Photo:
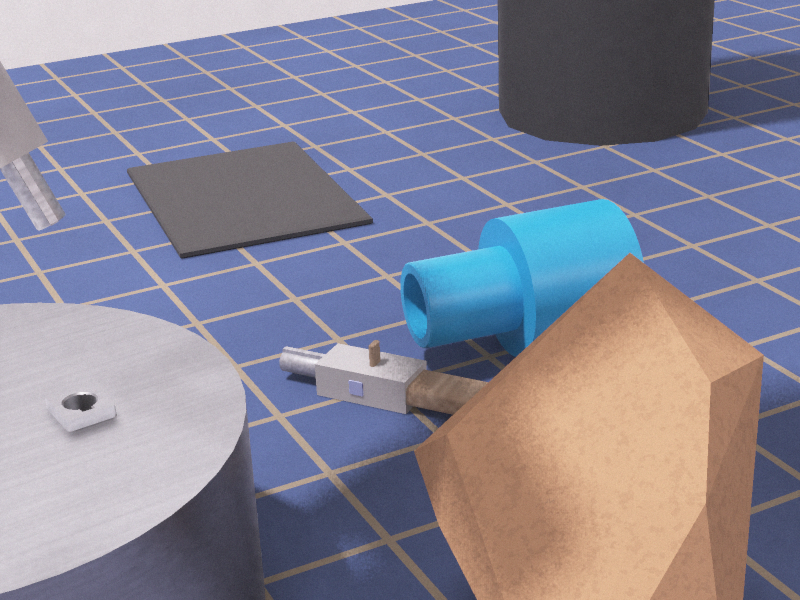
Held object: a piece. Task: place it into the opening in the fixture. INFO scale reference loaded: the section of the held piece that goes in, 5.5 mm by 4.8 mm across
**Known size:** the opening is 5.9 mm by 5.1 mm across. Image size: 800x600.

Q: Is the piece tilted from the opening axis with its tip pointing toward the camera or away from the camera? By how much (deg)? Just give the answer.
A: toward, 13 degrees
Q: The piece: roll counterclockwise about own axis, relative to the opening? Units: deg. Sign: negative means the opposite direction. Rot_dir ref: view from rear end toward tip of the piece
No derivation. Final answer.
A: -6
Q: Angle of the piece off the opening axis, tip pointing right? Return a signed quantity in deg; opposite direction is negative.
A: 22
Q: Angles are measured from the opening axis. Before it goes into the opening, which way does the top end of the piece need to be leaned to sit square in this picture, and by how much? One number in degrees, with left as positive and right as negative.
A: -22°
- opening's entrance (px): (79, 400)
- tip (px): (51, 222)
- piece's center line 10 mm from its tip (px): (15, 163)
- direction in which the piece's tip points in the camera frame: [0.45, 0.85, 0.29]
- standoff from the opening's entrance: 30.2 mm
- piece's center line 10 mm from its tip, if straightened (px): (41, 158)
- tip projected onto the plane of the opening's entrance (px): (80, 400)
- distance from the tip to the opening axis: 0.1 mm
